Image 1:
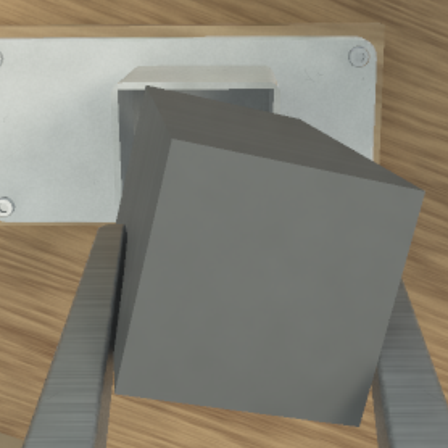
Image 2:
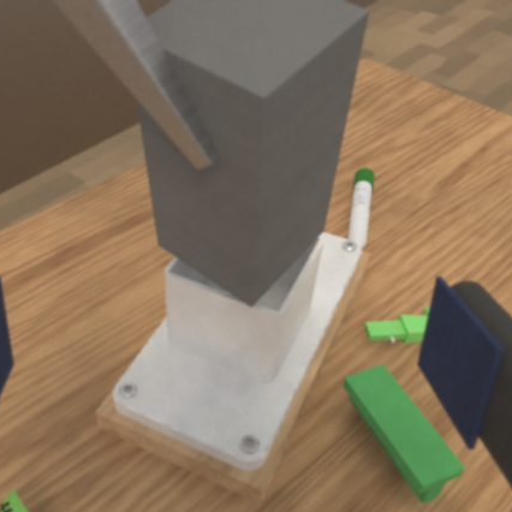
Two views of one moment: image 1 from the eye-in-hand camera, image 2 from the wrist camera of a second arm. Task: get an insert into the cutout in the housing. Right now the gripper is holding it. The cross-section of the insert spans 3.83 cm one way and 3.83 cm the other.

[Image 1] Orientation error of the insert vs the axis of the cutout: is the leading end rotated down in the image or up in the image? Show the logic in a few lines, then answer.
Leading end at (206, 178)
50 mm back along its center line: (241, 240)
If it were straight, that would be at (194, 252)
The difference has a component of 11.1 px up in the image
At about 5.29 px/mm, that's 11.1 / 5.29 = 2.1 mm
Its back end leans asin(2.1 / 50) = 2° that way, so its leading end points down in the image
So: down
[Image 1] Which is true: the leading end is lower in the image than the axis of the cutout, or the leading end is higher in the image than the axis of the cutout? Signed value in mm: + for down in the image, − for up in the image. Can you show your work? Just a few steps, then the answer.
Leading end at (206, 178), cutout at (196, 164)
Gap along the axis ≈ 8.9 mm
Pushed straight in, it lands at (207, 169)
Its miss has a component of 4.5 px down in the image
Scale that way ≈ 3.8 px/mm
Offset = 4.5 / 3.8 = 1.2 mm
So: 1.2
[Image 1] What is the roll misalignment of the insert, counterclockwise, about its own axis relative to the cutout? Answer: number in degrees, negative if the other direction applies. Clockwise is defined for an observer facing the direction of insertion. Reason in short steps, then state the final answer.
Across its leading end, its midline runs from (128, 163) to (280, 193)
Matched to the cutout, that would run from (126, 182) to (283, 175)
So it's rolled about 14° clockwise
So: -14
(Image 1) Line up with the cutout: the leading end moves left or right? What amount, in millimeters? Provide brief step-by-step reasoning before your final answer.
Leading end at (206, 178), cutout at (196, 164)
Gap along the axis ≈ 8.9 mm
Pushed straight in, it lands at (207, 169)
Its miss has a component of 11.0 px right
Scale that way ≈ 3.93 px/mm
Offset = 11.0 / 3.93 = 2.8 mm
So: 2.8 mm left
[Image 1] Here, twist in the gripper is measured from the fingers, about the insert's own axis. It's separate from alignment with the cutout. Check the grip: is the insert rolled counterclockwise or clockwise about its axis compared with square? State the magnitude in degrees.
14° clockwise
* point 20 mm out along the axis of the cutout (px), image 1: (191, 186)
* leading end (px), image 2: (240, 238)
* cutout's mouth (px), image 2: (246, 254)
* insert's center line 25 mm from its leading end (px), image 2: (242, 183)
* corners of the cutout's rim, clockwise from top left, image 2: (219, 207), (320, 238), (278, 311), (168, 272)
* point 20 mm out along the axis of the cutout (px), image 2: (250, 207)
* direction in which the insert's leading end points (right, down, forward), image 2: [0.05, 0.57, 0.82]
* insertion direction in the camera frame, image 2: [0.01, 0.70, 0.71]
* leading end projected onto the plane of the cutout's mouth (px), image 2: (239, 258)
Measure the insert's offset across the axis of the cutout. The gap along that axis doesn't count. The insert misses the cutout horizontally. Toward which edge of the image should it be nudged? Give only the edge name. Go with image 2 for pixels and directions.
right
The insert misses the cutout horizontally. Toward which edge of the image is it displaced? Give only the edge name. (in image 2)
left
